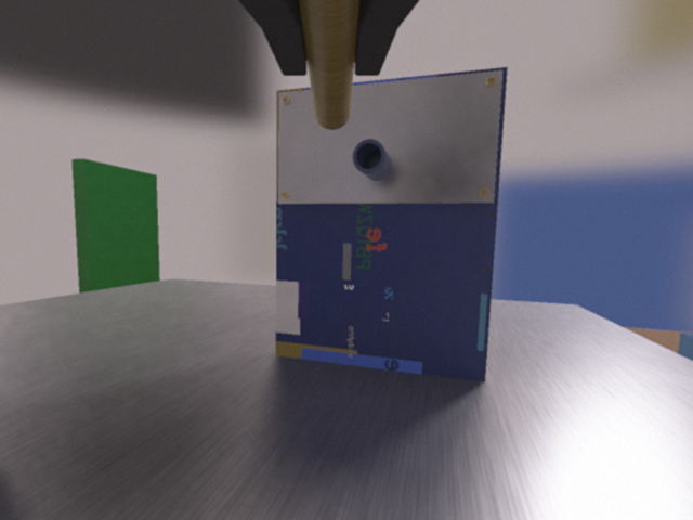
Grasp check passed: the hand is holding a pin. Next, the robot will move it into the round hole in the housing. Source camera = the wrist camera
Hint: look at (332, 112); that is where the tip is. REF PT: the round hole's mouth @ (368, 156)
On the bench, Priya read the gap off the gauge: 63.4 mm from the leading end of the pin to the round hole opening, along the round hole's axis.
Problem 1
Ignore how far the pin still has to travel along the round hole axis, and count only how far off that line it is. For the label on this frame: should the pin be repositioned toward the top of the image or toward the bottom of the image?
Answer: Bottom
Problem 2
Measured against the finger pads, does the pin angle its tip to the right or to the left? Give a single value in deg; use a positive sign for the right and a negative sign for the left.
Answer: 0
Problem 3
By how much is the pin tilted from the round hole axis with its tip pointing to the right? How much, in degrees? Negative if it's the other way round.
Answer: -17
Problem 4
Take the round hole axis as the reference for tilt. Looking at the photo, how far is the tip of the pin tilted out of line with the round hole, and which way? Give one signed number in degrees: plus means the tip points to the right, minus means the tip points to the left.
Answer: -17°
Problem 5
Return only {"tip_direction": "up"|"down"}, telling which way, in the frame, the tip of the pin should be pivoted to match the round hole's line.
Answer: {"tip_direction": "up"}
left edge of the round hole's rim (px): (356, 156)
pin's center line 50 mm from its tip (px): (329, 8)
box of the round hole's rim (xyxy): [356, 142, 381, 169]
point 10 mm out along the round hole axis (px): (364, 151)
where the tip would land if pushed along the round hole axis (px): (368, 152)
